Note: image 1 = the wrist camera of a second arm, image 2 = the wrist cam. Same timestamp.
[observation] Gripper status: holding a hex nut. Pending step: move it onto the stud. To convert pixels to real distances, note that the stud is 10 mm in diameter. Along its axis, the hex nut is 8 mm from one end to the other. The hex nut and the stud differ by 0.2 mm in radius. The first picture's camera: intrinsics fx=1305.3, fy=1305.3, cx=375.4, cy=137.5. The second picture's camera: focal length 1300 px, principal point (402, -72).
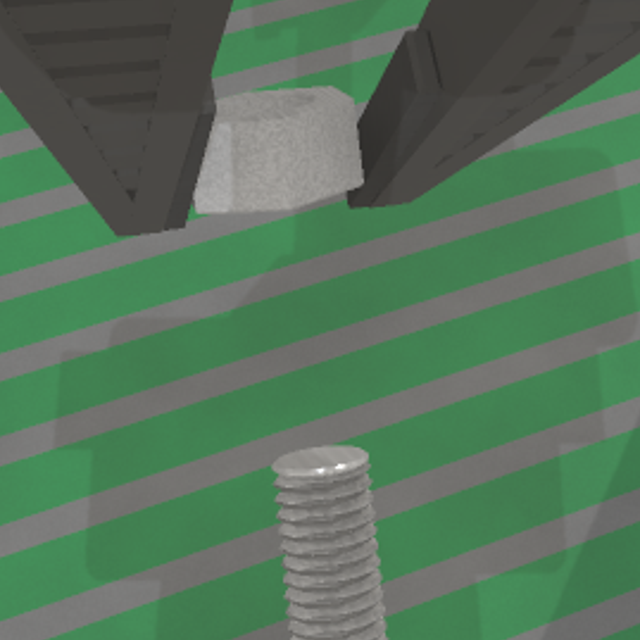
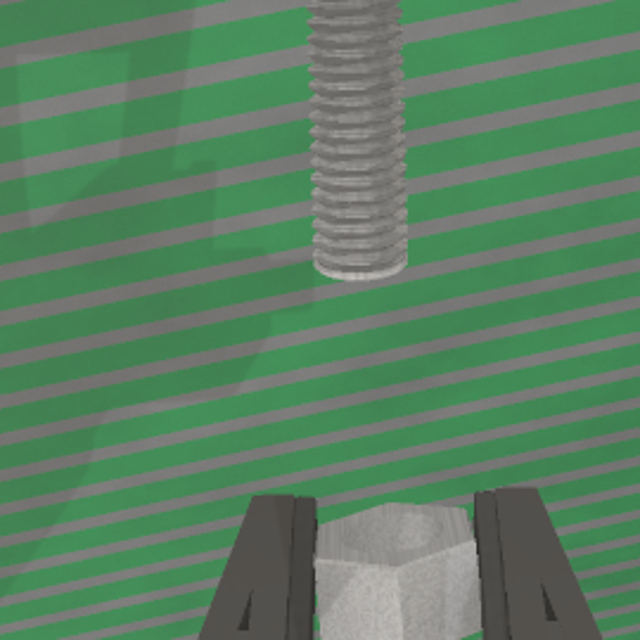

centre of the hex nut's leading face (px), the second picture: (393, 532)
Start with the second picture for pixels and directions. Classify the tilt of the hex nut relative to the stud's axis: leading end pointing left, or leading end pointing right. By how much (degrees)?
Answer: left, 4 deg
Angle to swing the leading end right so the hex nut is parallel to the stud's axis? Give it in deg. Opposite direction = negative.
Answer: 4
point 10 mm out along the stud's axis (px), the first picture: (310, 357)
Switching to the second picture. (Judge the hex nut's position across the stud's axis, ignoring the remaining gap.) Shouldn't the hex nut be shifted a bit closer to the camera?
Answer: No
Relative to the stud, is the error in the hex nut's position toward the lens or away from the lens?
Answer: Toward the lens
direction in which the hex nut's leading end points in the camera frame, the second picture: [-0.10, -0.99, 0.09]
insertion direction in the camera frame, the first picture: [0.10, 0.99, 0.00]
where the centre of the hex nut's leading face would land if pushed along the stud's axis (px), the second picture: (387, 275)
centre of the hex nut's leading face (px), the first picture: (273, 190)
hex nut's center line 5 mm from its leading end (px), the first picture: (266, 140)
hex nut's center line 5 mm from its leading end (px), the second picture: (397, 583)
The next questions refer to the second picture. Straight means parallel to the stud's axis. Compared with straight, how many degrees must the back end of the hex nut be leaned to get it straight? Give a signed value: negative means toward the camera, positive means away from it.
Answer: +11°
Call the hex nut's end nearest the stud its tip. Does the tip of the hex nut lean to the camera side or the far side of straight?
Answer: It leans to the far side, by 11°.
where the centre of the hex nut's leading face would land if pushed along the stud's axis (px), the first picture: (301, 468)
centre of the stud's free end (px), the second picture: (361, 264)
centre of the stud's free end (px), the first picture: (320, 457)
